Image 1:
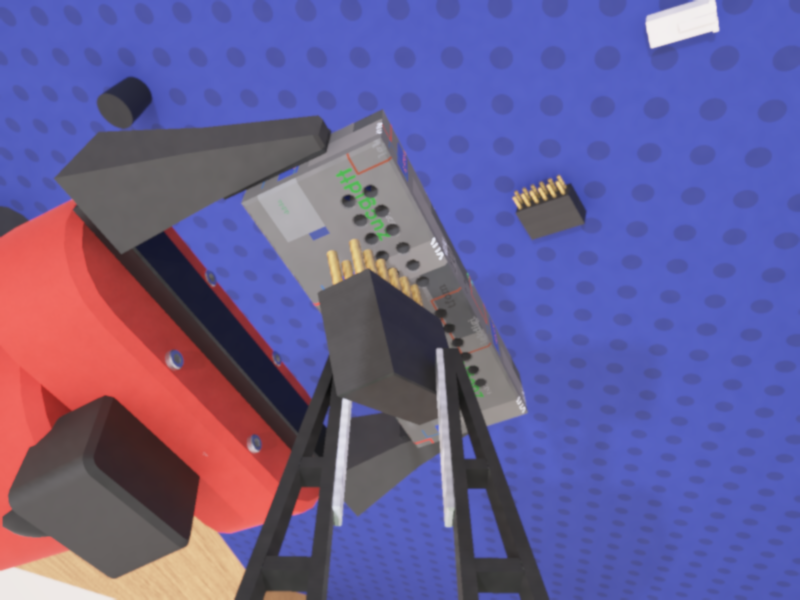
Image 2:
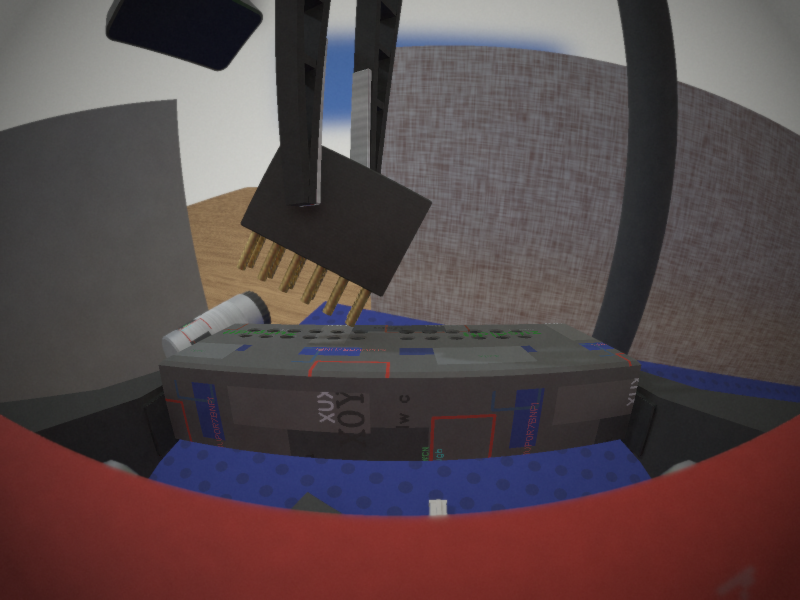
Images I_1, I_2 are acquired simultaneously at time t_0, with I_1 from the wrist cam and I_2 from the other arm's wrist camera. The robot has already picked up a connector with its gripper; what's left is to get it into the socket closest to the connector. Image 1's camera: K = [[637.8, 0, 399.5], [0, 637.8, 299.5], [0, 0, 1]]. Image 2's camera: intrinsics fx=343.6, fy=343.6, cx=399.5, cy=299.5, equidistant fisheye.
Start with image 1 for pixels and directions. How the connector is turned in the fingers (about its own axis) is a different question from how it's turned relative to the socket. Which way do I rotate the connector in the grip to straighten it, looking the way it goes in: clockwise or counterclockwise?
clockwise
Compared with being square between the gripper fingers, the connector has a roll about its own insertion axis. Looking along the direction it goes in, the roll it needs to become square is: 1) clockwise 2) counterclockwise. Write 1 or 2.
1
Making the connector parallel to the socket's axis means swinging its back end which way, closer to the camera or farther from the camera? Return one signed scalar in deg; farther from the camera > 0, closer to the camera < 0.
-24
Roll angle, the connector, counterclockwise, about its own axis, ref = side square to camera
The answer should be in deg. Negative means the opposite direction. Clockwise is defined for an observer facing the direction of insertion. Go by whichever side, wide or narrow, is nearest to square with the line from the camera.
23
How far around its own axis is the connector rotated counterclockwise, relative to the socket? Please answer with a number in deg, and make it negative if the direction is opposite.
5
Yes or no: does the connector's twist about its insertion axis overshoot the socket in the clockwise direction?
No
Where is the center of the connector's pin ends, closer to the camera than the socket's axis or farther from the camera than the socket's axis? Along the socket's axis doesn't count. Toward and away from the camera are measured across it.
farther
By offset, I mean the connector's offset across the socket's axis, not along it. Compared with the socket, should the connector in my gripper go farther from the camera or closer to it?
It should go closer to the camera.
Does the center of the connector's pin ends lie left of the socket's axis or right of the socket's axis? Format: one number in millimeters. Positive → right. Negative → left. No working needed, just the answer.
-2.2
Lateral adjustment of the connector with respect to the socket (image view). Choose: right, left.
Right
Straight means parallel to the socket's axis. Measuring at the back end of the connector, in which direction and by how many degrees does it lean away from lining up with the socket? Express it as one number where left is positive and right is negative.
-14°
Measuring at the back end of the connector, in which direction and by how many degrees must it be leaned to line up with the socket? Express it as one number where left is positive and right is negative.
+14°
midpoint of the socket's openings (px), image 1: (387, 244)
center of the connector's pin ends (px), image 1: (375, 271)
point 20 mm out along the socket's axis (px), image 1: (385, 300)
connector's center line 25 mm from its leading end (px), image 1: (403, 383)
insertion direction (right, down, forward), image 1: [0.00, -0.61, 0.79]
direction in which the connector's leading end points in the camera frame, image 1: [-0.22, -0.86, 0.45]
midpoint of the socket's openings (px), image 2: (302, 333)
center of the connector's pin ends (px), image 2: (296, 294)
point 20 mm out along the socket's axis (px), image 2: (299, 241)
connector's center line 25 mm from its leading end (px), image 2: (351, 186)
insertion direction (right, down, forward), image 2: [0.00, 0.99, 0.15]
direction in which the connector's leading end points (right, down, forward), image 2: [-0.47, 0.88, 0.11]
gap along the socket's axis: 9.1 mm
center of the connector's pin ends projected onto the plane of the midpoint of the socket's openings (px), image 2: (298, 336)
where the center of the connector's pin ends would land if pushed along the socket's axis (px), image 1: (377, 247)
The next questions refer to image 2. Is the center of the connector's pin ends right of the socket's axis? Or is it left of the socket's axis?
left
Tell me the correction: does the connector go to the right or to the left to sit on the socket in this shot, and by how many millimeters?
To the right, 0.9 millimeters
